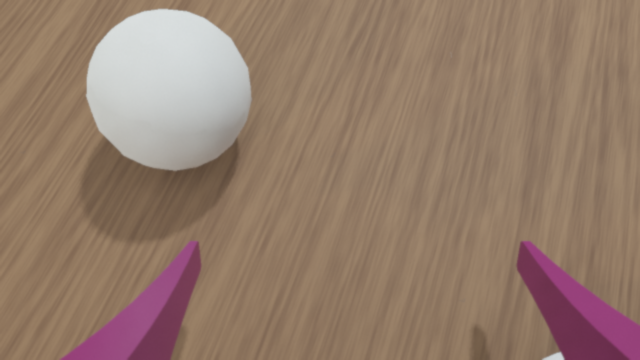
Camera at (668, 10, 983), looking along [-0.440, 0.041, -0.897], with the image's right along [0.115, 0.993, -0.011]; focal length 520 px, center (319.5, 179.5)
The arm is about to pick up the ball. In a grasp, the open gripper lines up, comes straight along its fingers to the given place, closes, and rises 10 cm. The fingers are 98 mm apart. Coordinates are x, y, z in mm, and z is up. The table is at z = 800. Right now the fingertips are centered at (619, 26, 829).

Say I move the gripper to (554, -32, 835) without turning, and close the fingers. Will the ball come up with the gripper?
Yes

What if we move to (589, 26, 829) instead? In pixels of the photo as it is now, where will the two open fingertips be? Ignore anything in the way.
(198, 167) and (492, 166)
